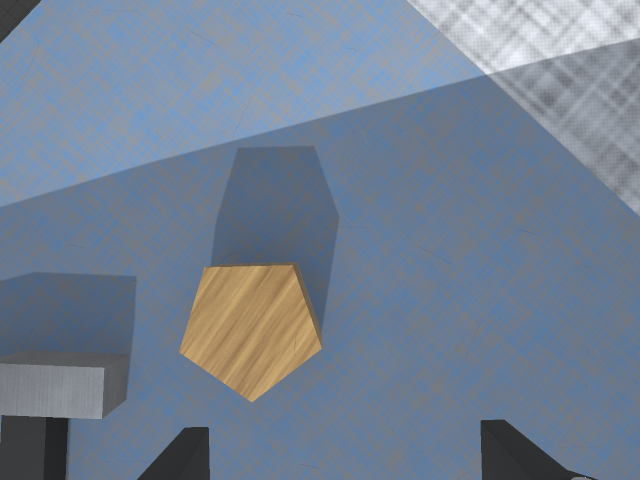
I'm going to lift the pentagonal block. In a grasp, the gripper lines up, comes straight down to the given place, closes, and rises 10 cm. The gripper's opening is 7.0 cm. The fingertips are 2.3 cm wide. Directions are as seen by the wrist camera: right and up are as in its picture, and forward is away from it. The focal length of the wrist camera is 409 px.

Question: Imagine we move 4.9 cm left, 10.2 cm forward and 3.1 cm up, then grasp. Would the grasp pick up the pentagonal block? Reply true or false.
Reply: false

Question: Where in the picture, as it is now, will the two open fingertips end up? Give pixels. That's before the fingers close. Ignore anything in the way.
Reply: (168, 295) and (306, 292)

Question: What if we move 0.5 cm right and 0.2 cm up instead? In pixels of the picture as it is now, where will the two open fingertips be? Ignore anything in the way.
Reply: (228, 465) and (500, 458)
